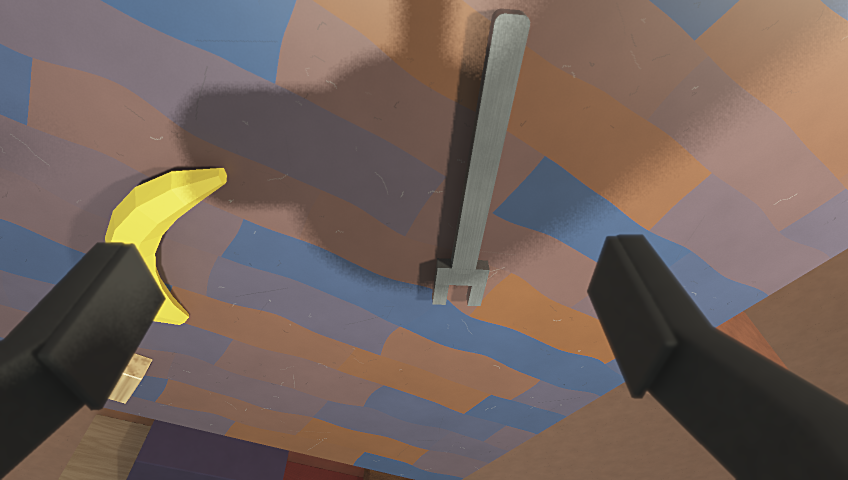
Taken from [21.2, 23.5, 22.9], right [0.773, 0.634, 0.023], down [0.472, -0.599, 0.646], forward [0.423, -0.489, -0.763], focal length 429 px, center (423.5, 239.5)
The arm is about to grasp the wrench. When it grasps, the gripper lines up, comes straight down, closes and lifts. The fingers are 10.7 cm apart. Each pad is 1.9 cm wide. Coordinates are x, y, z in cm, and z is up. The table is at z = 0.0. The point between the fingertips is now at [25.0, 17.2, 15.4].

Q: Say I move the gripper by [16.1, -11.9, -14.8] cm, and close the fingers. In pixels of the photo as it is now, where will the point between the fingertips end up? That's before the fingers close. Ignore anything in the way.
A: [466, 313]

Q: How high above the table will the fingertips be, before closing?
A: 0.6 cm

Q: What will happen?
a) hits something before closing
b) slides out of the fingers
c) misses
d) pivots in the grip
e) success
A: c

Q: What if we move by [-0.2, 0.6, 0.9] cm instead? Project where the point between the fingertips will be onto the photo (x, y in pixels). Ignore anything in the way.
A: [381, 278]

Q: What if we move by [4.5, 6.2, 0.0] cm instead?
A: [711, 199]

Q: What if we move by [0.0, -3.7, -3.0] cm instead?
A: [317, 268]

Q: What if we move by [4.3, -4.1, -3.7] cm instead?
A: [410, 310]

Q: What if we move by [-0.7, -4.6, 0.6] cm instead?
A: [257, 367]

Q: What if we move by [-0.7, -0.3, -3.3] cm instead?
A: [356, 184]

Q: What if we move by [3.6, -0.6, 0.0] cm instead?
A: [467, 335]

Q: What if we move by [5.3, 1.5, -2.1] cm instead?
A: [546, 269]
